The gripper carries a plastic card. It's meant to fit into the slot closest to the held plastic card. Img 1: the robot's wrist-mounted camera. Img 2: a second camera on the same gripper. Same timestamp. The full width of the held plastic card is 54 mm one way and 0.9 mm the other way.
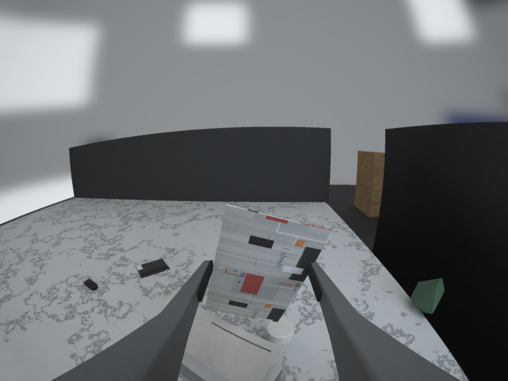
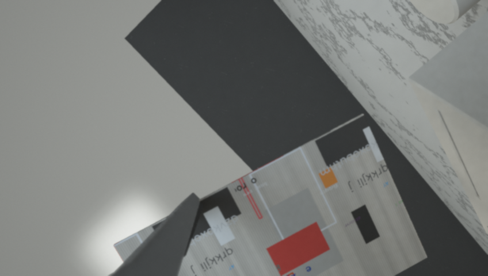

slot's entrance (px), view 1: (238, 336)
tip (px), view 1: (242, 315)
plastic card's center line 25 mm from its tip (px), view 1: (250, 296)
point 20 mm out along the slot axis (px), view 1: (237, 320)
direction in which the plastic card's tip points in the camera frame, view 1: [-0.25, 0.89, 0.38]
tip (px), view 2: (396, 187)
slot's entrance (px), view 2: (460, 160)
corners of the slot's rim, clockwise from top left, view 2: (436, 110), (440, 113), (479, 197), (475, 194)
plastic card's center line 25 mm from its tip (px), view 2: (328, 224)
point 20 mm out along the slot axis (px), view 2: (406, 202)
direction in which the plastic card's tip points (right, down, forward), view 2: [0.89, -0.46, 0.05]
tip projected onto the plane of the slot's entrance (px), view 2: (445, 149)
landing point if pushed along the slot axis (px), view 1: (243, 331)
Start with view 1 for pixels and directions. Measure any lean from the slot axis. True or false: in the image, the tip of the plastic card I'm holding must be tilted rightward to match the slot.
True
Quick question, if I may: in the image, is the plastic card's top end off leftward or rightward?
It is off 14° rightward.
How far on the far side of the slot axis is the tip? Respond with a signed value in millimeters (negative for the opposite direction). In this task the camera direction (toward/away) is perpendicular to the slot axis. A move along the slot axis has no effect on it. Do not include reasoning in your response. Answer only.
4.8
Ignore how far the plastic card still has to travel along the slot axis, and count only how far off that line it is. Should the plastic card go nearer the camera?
Yes
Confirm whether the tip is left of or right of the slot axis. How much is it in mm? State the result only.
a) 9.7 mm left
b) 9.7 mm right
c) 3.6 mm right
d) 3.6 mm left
c
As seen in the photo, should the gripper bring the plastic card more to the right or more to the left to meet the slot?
It should bring it more to the left.
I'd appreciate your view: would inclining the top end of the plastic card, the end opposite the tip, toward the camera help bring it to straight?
No
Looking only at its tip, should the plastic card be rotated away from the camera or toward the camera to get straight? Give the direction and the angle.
Toward the camera, 13°
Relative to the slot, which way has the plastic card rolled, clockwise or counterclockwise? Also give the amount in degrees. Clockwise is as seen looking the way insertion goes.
30 degrees counterclockwise
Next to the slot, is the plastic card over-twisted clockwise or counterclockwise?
counterclockwise
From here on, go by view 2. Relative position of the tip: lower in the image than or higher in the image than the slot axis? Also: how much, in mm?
5.2 mm higher
